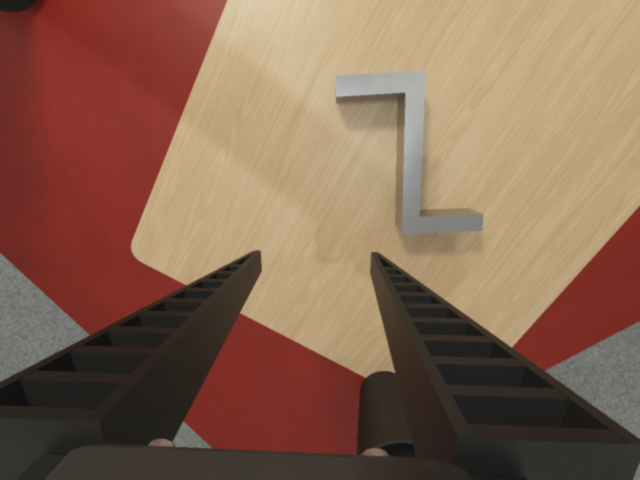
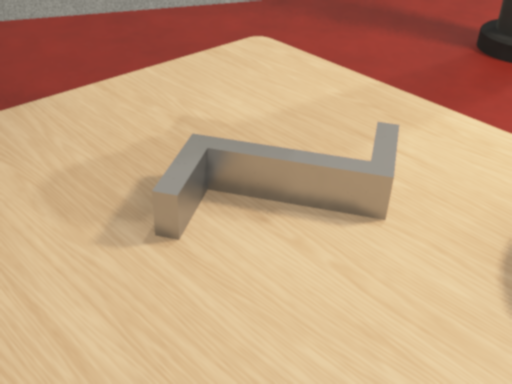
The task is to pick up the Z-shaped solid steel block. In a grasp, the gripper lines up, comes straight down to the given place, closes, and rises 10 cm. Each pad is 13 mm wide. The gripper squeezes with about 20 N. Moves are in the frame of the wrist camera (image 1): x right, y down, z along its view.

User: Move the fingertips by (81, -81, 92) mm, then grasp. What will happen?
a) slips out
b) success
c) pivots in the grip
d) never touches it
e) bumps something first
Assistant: b

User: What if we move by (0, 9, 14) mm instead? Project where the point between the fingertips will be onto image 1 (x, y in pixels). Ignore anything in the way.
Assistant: (315, 274)

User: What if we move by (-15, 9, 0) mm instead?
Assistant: (290, 277)

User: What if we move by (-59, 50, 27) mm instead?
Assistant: (228, 333)

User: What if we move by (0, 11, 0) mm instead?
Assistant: (315, 280)
